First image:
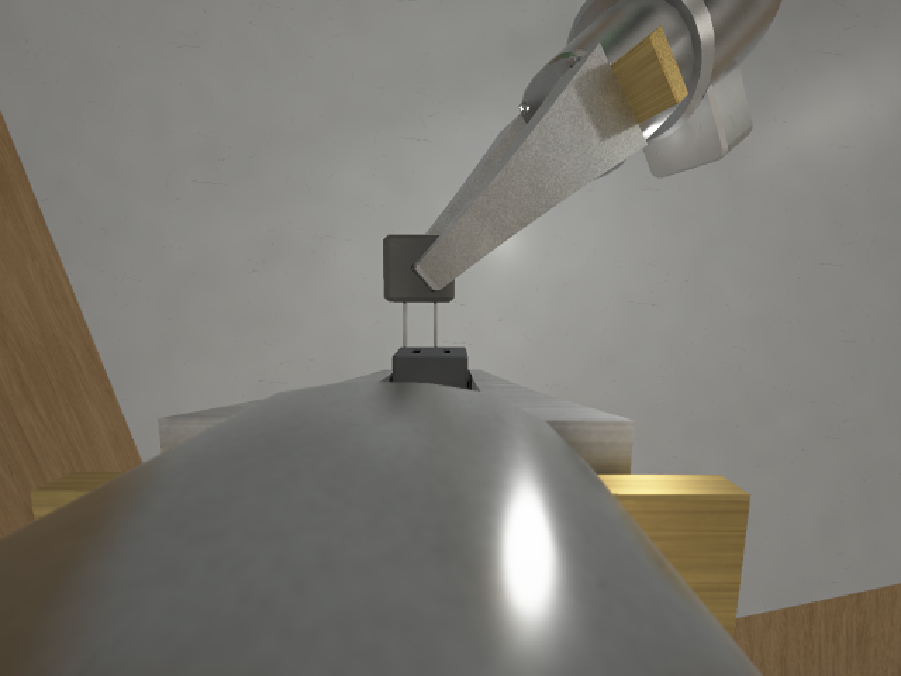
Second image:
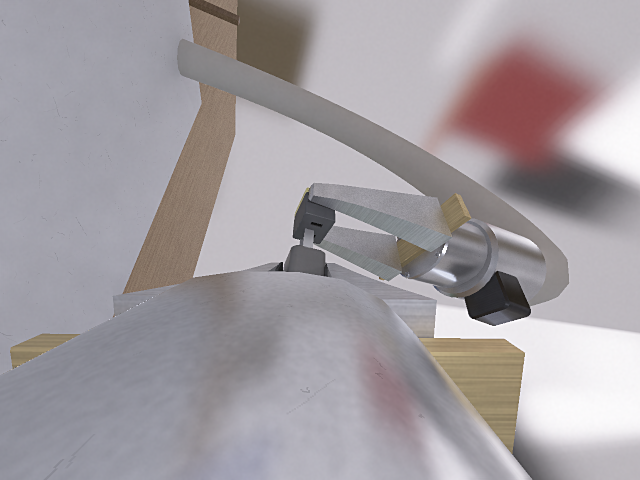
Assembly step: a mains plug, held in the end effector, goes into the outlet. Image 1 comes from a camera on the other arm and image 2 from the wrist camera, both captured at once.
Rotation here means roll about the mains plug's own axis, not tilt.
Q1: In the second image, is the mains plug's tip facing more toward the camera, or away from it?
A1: away

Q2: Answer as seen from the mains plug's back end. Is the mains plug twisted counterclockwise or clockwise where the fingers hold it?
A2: clockwise

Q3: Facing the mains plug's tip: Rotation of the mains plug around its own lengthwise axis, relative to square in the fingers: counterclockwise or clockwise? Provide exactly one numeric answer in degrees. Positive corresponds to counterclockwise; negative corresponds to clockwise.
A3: 18

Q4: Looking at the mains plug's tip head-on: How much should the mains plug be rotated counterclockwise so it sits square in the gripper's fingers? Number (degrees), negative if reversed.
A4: -18

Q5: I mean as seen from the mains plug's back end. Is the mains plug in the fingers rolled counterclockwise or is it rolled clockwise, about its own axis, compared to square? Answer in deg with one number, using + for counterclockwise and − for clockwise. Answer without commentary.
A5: -18
